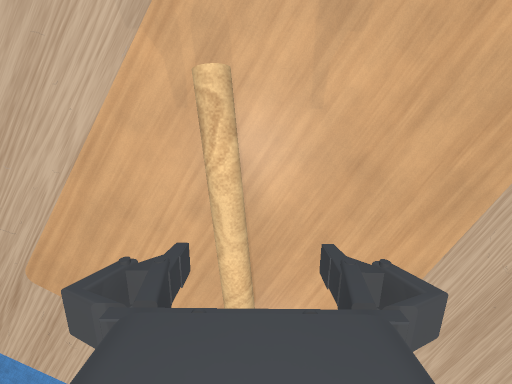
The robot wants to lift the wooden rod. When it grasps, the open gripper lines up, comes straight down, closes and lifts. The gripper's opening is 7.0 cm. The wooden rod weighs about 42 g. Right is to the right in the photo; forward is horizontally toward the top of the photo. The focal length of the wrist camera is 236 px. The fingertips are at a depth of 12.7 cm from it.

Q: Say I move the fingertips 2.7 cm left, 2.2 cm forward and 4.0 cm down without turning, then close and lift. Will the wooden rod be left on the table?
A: No.

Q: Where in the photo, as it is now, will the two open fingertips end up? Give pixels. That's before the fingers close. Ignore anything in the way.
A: (164, 198) and (267, 199)
